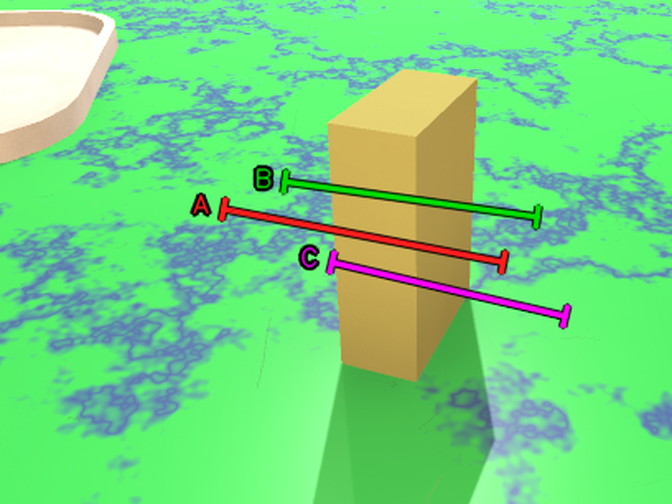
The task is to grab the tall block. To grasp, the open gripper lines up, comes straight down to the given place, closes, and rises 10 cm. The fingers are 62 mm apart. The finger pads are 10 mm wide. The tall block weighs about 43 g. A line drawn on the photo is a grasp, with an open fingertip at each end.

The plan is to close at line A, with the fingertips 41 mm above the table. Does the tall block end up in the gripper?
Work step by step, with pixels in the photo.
Open fingertips: (223, 209) and (503, 262)
Way in: clear.
Between the pads: nothing. They close 2 mm to the side of it.
Answer: No
